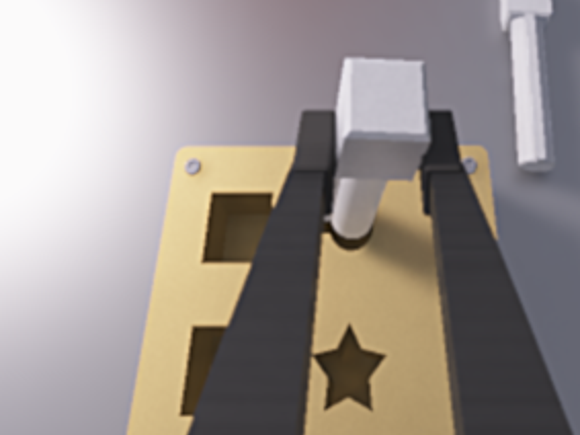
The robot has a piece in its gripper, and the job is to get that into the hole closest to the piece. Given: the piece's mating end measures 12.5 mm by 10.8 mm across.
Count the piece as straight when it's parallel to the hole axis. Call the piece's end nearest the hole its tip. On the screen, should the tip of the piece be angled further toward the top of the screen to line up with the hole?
Yes

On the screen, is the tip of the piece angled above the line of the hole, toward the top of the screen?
No

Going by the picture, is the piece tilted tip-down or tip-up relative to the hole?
tip-down

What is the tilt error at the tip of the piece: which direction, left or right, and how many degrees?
Left, 8°

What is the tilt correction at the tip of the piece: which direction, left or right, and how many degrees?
Right, 8°

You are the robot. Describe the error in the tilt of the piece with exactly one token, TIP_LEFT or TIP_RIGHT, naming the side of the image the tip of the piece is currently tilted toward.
TIP_LEFT

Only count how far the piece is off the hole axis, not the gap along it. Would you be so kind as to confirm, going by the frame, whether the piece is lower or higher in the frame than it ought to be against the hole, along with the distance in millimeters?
Higher, 1.3 mm

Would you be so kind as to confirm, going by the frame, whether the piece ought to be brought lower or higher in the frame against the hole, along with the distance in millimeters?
Lower, 1.3 mm
